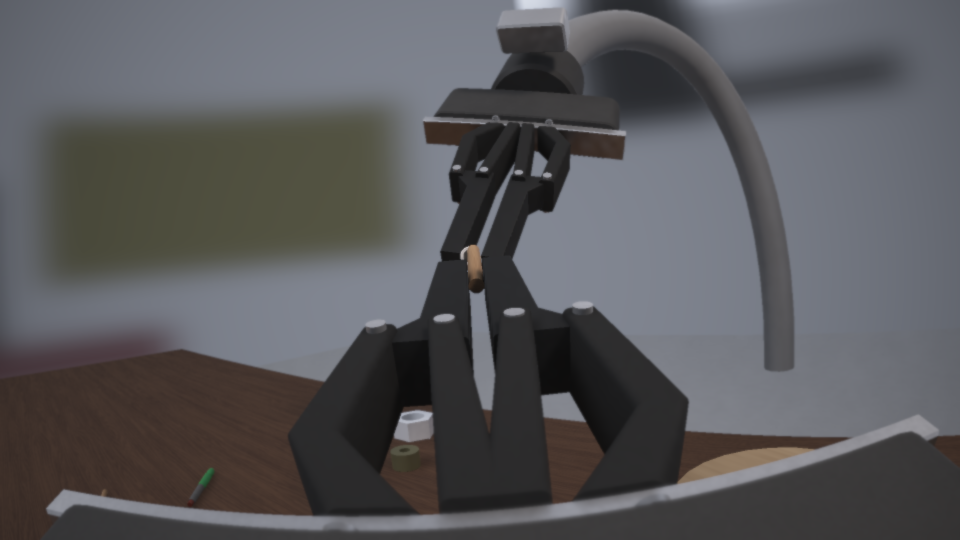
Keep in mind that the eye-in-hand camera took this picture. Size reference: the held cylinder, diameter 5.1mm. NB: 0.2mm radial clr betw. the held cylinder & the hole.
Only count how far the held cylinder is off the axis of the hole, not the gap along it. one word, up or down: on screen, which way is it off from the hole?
up
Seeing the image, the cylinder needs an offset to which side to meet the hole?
The left
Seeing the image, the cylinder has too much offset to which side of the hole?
The right
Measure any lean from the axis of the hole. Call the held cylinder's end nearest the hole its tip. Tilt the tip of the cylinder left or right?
Right
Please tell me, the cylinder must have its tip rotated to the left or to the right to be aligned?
To the right.
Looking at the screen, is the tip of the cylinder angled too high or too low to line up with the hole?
Too high
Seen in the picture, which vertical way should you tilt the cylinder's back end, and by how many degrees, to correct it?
Up, 25°
